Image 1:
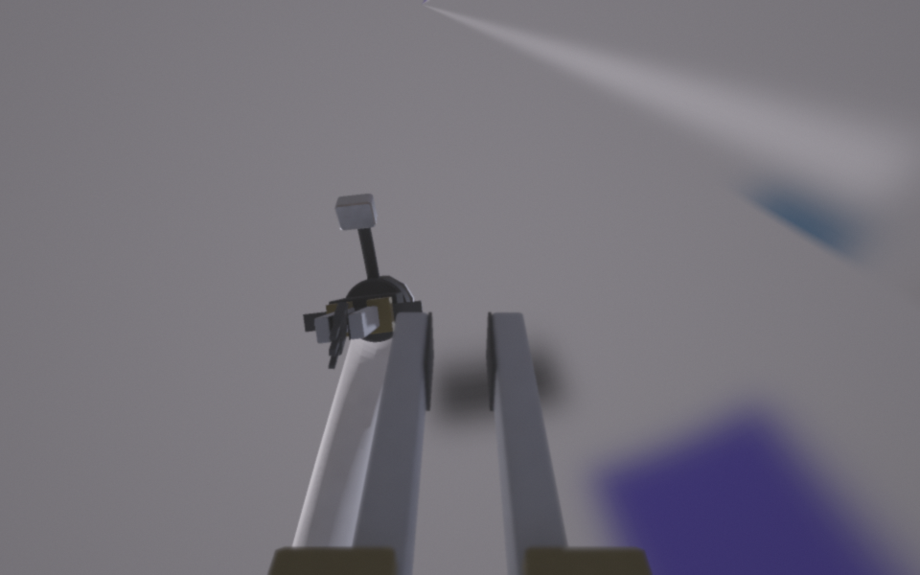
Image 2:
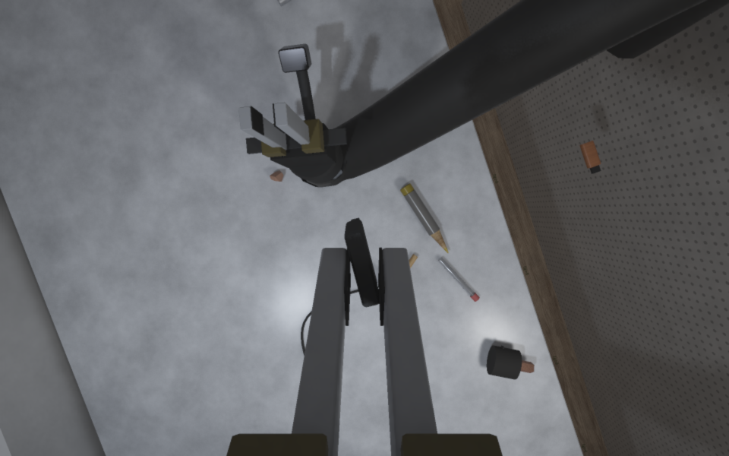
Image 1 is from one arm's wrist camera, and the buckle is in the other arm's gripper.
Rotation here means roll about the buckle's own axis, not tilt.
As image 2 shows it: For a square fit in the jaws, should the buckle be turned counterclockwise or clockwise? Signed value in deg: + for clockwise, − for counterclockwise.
14
